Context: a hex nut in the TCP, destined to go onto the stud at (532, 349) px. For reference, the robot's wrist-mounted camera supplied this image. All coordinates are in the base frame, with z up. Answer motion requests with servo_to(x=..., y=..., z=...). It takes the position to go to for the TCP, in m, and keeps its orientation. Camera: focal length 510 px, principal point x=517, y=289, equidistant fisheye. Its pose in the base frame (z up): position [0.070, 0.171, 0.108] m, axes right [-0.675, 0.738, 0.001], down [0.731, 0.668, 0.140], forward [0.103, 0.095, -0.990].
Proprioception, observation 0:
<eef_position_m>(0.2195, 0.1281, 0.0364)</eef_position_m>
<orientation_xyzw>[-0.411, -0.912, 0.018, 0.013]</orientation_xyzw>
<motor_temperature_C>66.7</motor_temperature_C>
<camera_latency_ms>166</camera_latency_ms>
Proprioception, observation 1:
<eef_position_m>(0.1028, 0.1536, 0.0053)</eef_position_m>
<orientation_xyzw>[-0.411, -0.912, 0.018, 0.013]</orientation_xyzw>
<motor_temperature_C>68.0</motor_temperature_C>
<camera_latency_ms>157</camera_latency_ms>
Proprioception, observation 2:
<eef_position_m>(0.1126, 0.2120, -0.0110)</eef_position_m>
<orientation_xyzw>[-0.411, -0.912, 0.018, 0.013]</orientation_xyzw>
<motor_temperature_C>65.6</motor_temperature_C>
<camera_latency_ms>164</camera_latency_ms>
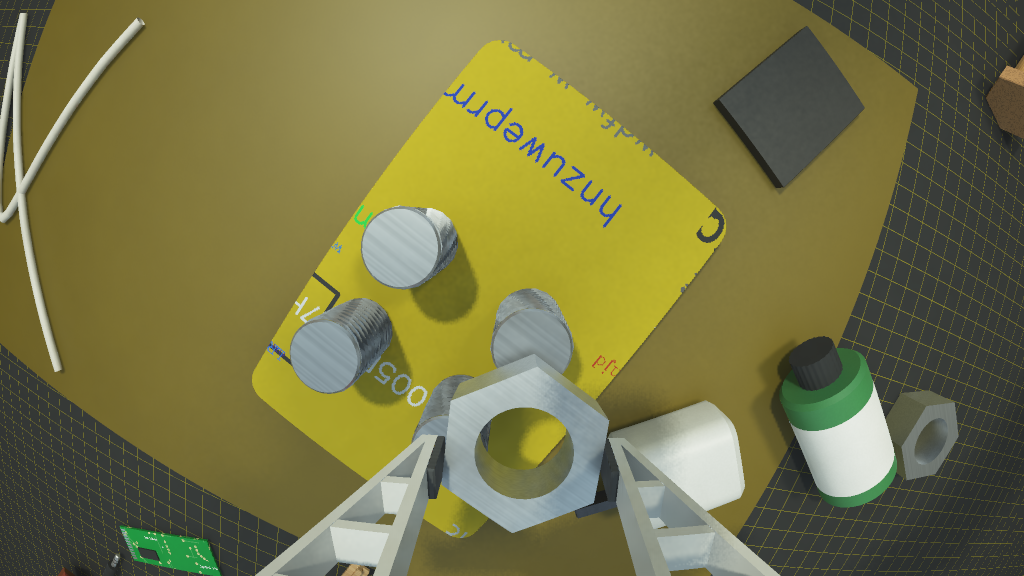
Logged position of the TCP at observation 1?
(0.1028, 0.1536, 0.0053)

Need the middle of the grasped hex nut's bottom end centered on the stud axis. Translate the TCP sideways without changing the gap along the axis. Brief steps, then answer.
Now at (0.1126, 0.2120, -0.0110)
Move by (-0.0181, -0.0131, 0.0000)
x: 0.1126 - 0.0181 = 0.0945
y: 0.2120 - 0.0131 = 0.1989
z: -0.0110 + 0.0000 = -0.0110
=> servo_to(x=0.0945, y=0.1989, z=-0.0110)
